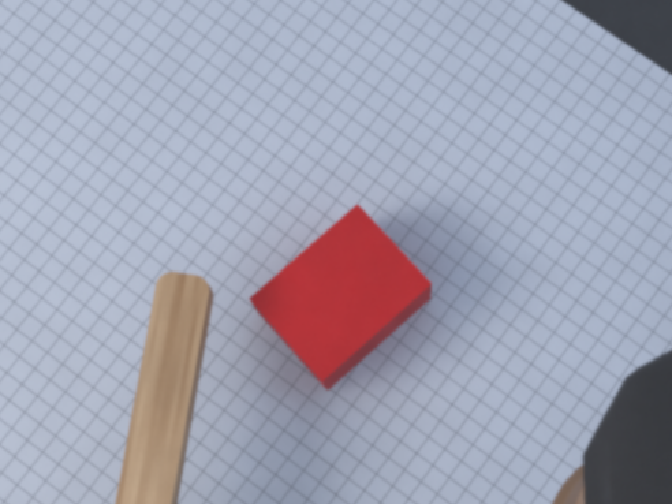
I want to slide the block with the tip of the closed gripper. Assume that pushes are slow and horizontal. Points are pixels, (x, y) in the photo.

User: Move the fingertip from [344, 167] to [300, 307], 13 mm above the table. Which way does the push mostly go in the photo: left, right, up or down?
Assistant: down

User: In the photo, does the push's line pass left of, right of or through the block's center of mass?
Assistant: Left of it

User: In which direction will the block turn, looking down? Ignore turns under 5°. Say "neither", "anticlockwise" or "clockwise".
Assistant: anticlockwise
